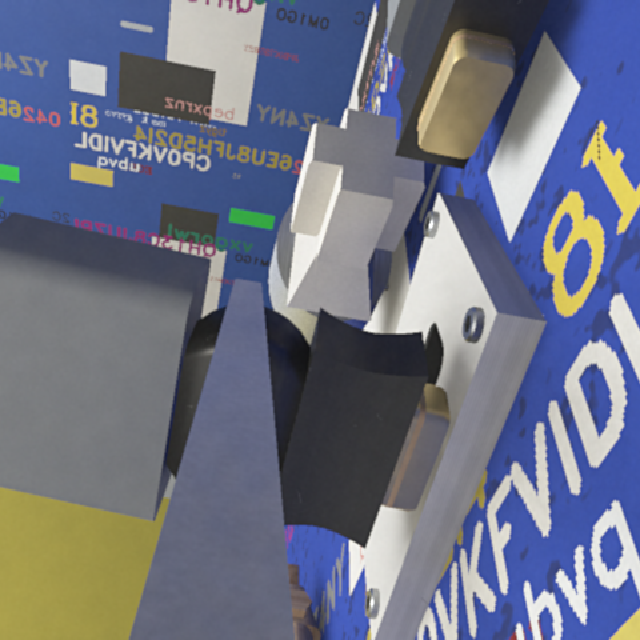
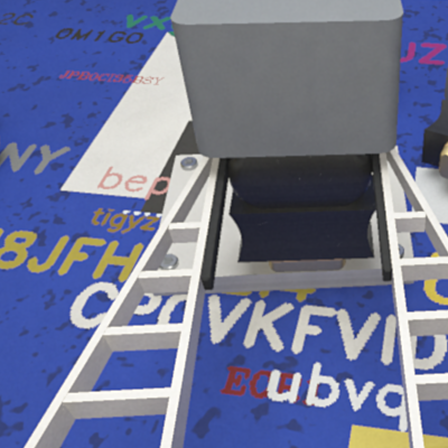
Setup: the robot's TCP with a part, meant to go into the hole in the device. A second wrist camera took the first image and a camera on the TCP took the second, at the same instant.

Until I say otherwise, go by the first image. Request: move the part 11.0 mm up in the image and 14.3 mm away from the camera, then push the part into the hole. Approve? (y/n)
No. Tilt the part's rear end 4 degrees down in the image and 3 degrees towards the camera, pivoting on its leading end. Then make that move, and push it straight in.
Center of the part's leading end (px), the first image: [429, 451]
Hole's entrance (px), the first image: [420, 390]
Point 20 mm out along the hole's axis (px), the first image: [322, 373]
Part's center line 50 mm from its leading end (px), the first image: [155, 388]
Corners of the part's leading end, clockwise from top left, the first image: [445, 386], [451, 421], [414, 514], [411, 476]
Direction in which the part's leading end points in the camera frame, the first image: [0.97, 0.23, 0.03]
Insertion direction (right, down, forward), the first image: [0.98, 0.17, 0.10]
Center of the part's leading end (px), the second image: [307, 258]
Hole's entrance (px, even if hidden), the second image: [311, 215]
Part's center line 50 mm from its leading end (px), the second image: [297, 116]
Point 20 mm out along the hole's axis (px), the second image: [306, 169]
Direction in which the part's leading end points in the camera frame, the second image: [0.00, 0.76, 0.65]
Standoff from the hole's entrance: 0.7 mm
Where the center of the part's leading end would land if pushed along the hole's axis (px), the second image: [308, 259]
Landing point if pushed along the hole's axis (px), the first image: [433, 451]
